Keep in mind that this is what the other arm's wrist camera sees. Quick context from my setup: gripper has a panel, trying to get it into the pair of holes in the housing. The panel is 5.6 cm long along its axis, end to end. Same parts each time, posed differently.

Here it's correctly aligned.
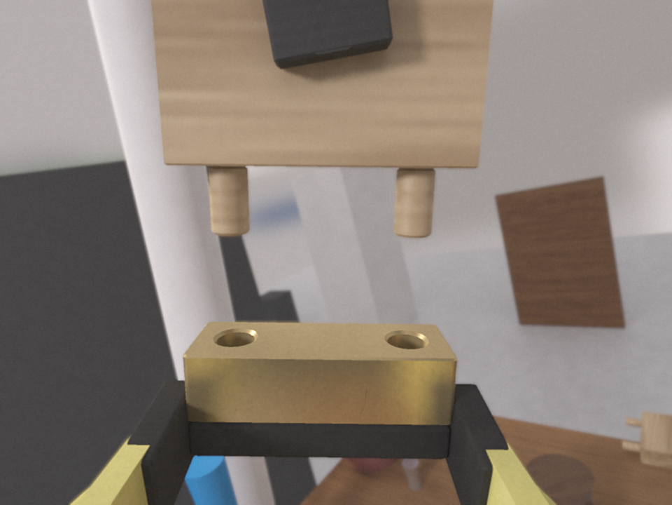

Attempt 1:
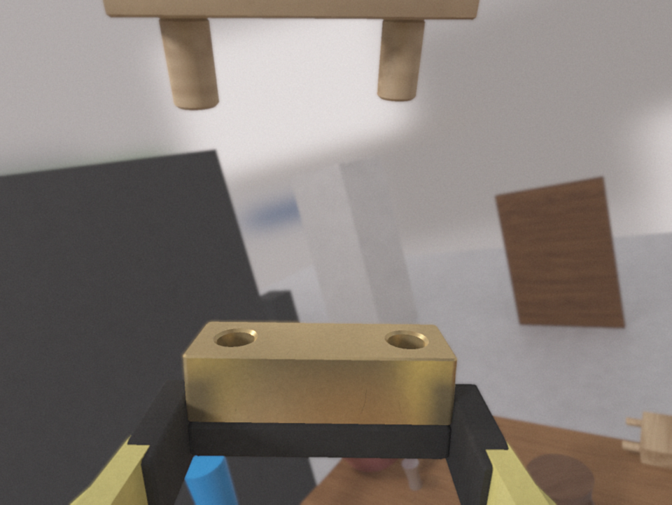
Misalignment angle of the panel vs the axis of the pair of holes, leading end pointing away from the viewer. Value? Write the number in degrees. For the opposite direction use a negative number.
20

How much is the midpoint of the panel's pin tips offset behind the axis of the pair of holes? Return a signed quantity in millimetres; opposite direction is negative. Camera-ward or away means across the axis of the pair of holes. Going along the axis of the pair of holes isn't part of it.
-2.7

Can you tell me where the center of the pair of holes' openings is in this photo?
(321, 338)

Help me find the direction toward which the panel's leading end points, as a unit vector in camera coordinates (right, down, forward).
[-0.02, 0.84, 0.54]

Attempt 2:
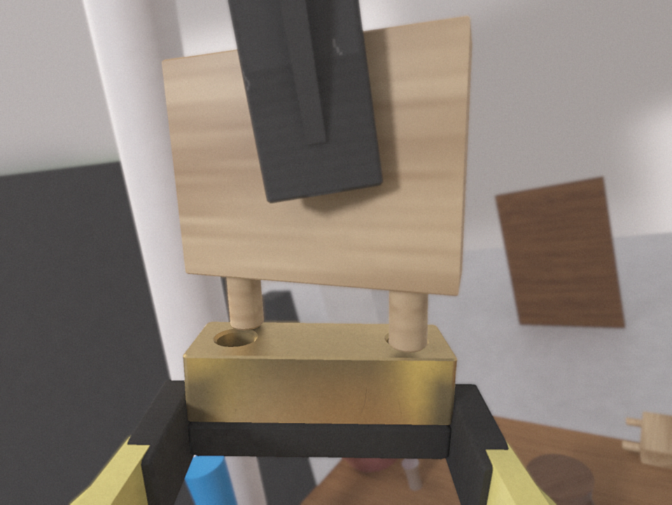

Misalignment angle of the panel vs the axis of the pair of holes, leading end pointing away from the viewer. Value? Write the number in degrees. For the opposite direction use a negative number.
0

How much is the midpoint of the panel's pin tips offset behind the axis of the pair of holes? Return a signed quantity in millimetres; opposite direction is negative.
0.0

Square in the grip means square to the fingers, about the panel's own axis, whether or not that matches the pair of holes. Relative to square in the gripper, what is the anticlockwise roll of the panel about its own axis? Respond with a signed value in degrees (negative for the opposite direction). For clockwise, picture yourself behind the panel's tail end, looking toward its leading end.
-20

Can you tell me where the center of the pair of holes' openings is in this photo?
(321, 338)

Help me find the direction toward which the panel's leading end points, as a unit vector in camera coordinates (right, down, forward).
[0.03, 0.98, 0.22]

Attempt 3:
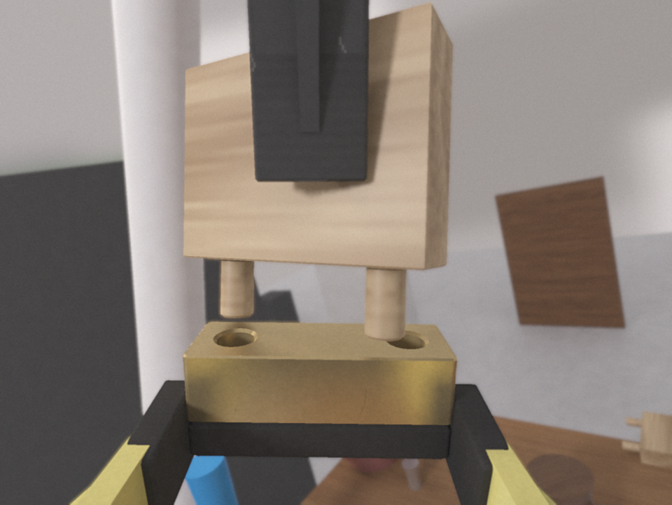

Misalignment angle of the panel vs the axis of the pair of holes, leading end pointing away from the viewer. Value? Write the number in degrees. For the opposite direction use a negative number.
-11

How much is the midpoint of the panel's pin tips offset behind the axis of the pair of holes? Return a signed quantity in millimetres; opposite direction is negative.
-0.7

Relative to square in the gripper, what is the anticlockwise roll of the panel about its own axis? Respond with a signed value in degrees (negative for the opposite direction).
-29

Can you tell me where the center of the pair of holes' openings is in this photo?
(321, 338)

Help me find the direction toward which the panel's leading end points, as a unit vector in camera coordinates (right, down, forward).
[-0.02, 1.00, 0.03]

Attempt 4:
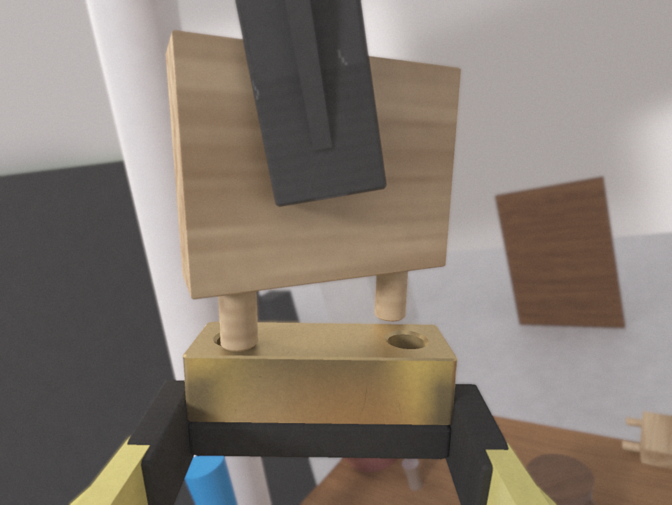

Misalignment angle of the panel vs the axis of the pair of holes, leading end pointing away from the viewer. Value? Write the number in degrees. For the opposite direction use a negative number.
0

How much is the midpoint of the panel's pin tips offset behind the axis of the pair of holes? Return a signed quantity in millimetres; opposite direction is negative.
4.2

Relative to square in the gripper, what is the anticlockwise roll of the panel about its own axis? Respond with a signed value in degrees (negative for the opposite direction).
25

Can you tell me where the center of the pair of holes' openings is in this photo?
(321, 338)

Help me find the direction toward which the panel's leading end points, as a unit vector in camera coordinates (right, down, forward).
[-0.01, 0.97, 0.23]

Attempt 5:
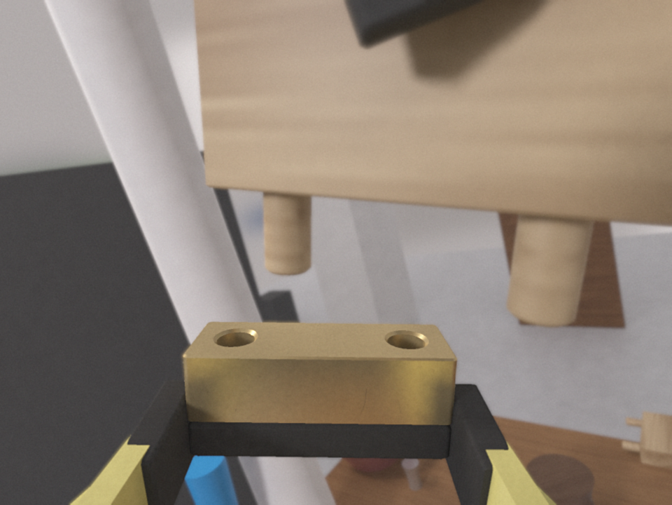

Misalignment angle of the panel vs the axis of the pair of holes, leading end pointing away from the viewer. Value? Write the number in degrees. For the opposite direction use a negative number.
3

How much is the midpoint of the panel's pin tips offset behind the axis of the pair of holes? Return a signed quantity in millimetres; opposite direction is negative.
-24.6

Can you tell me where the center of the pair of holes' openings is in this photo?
(321, 338)

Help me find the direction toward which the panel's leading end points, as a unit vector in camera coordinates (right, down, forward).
[-0.01, 0.96, 0.26]

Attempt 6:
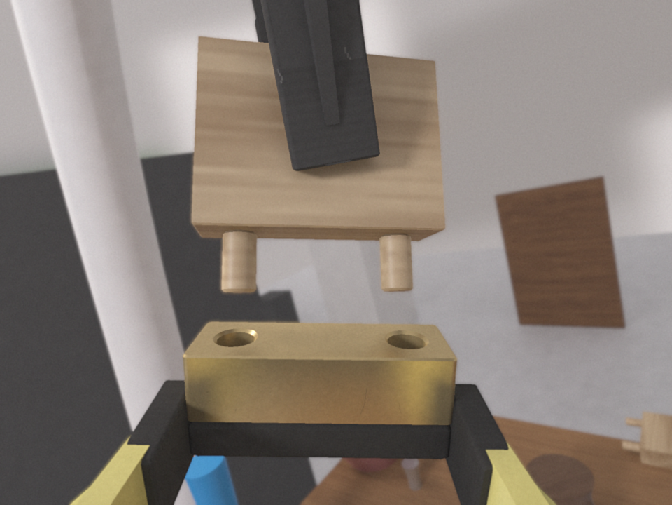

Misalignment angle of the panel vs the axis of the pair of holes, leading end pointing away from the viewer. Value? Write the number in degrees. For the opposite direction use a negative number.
-21

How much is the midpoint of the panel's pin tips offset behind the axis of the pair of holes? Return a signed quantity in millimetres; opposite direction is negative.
7.7

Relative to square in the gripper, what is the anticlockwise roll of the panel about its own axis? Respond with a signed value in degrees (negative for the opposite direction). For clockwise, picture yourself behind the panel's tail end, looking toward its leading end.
-1

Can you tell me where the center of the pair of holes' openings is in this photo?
(321, 338)

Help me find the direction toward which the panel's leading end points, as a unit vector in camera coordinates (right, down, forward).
[0.02, 0.99, -0.15]

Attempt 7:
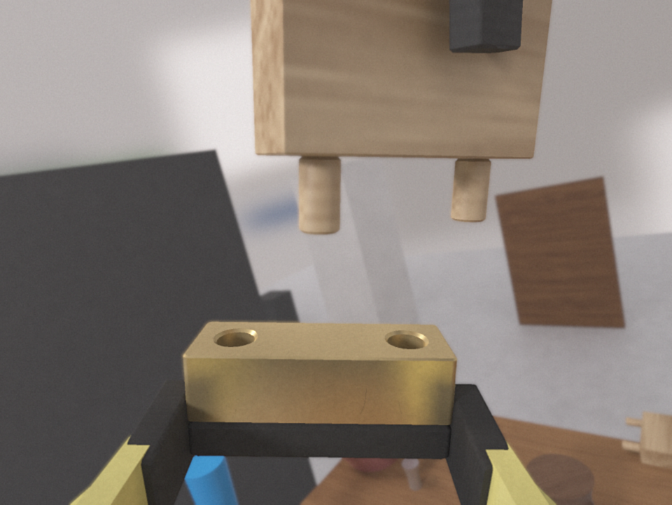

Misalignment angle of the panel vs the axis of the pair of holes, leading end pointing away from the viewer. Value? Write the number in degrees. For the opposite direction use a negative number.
0

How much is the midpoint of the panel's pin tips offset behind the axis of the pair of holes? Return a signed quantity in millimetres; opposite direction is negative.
1.9

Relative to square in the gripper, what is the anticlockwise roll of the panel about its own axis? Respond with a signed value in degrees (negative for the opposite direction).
-22

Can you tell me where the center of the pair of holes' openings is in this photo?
(321, 338)

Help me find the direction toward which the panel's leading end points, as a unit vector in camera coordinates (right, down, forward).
[-0.01, 0.98, 0.22]
